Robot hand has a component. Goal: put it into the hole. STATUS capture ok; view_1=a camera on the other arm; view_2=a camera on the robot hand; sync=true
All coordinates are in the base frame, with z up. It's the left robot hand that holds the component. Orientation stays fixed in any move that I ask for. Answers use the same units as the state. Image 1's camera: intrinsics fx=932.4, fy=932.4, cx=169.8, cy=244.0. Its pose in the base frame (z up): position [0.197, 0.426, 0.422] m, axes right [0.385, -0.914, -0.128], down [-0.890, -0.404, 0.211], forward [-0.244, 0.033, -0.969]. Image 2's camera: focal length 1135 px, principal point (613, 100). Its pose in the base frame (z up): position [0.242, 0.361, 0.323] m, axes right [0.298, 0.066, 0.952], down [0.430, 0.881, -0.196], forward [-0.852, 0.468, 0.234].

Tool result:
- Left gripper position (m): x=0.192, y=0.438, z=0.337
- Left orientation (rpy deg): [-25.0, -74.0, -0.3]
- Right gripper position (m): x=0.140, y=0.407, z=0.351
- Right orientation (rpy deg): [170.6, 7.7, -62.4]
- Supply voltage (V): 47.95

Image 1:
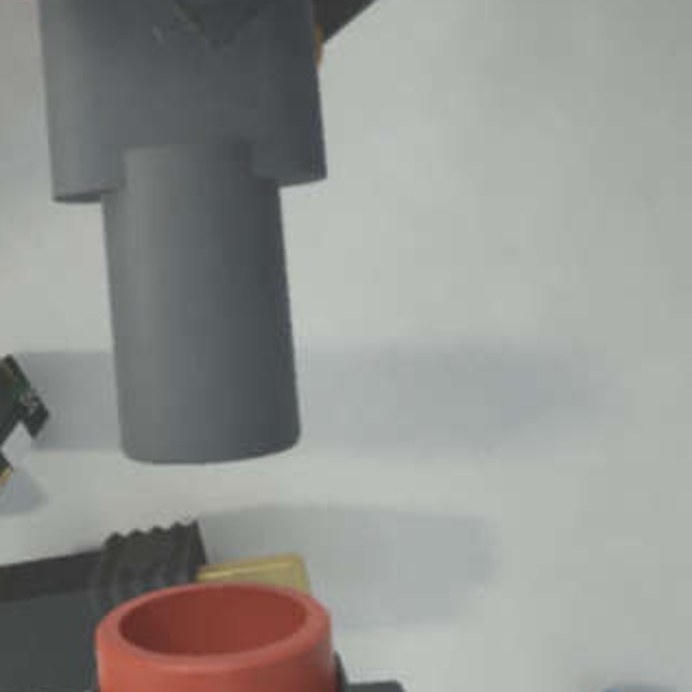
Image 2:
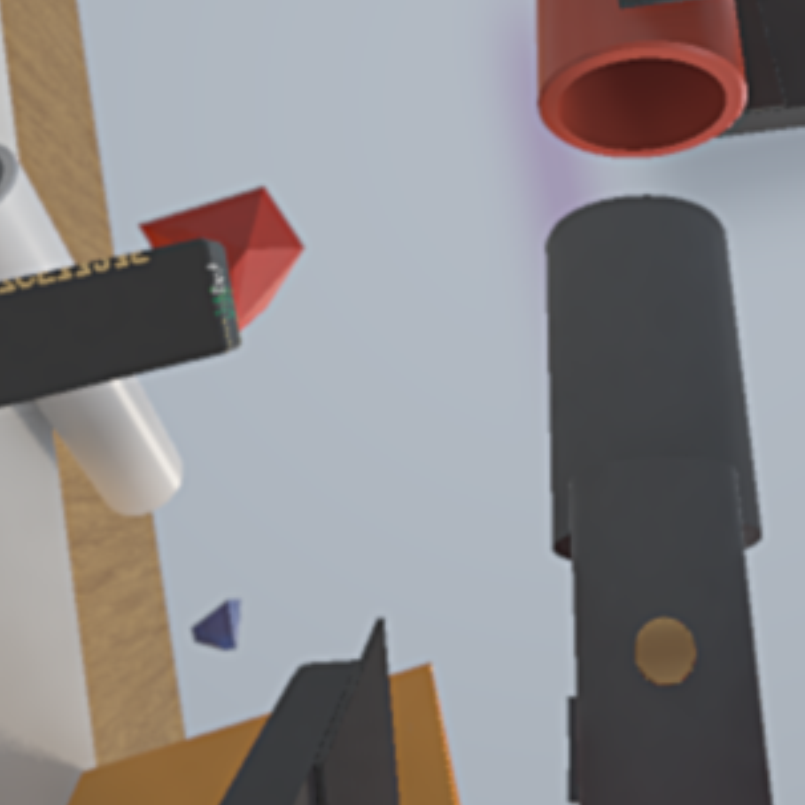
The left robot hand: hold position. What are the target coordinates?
x=0.192, y=0.438, z=0.337
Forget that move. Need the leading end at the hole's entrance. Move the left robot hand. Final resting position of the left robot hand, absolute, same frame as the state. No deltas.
x=0.180, y=0.432, z=0.342
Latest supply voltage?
47.95 V
